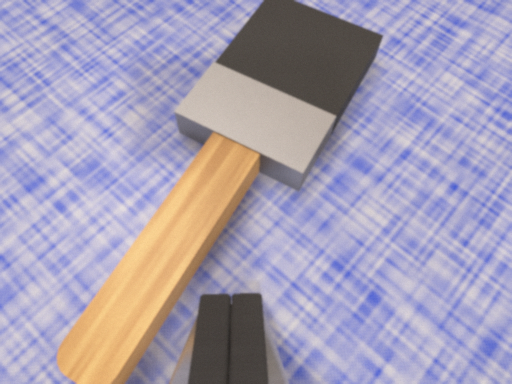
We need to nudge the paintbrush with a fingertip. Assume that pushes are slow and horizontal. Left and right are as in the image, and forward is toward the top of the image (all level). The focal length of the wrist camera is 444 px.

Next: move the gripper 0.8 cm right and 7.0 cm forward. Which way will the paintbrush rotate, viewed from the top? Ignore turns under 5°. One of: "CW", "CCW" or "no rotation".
no rotation

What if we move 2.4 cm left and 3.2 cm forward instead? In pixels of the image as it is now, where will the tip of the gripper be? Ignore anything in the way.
(159, 209)

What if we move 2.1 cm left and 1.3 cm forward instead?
(164, 266)
